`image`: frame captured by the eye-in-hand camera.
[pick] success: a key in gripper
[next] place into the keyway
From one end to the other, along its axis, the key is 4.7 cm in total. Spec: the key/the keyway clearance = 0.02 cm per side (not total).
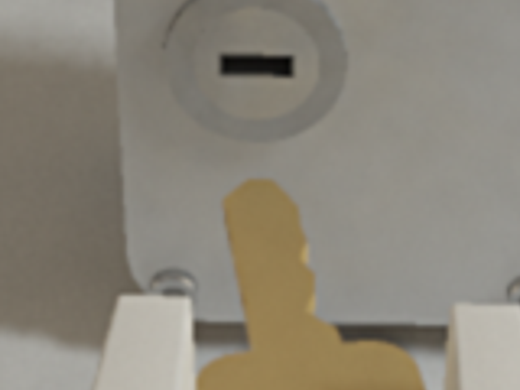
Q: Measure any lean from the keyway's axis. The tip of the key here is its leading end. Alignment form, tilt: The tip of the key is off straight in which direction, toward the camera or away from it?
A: The tip is off straight by 2° away from the camera.

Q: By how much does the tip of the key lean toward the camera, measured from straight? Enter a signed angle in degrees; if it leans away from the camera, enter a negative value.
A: -2°

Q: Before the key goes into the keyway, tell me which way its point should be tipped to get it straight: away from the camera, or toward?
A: Toward

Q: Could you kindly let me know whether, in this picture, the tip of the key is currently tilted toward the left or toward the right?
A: The tip is tilted toward the left.

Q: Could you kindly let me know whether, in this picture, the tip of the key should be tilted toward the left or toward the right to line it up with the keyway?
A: The tip should be tilted toward the right.

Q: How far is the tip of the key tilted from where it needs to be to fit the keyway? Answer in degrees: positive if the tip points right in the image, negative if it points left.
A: -7°

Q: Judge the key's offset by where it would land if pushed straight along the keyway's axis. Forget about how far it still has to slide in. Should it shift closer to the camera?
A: Yes

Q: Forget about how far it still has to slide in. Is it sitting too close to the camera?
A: No

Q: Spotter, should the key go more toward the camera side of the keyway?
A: Yes
